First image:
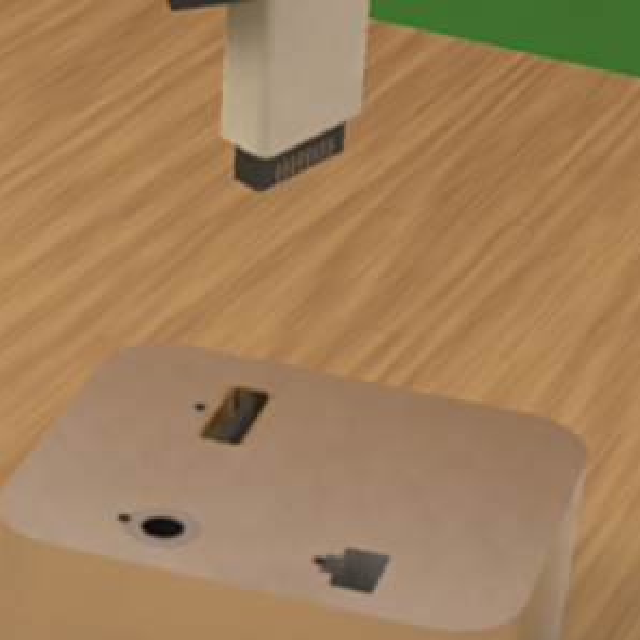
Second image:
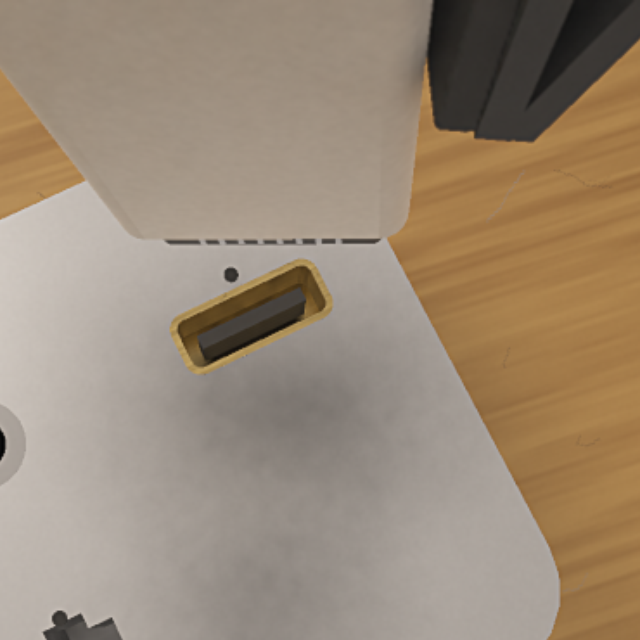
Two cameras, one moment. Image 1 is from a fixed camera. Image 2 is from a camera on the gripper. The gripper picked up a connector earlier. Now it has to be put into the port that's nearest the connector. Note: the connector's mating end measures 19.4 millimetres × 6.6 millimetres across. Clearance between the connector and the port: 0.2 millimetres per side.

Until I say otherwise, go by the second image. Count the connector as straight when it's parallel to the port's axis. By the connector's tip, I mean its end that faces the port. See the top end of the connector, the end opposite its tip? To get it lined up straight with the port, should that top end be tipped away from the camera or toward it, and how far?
Away from the camera, 4 degrees.
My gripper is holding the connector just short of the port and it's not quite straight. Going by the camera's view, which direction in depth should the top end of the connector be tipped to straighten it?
Away from the camera
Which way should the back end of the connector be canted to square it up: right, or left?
It should be canted right.
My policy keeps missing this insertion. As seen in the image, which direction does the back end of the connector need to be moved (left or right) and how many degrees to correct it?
Right, 7 degrees
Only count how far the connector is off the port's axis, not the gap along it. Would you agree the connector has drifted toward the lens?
Yes
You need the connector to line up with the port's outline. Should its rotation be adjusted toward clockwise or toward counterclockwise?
It should be adjusted toward counterclockwise.
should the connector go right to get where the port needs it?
no
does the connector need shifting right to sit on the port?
no
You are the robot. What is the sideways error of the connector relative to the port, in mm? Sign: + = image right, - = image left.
+2 mm
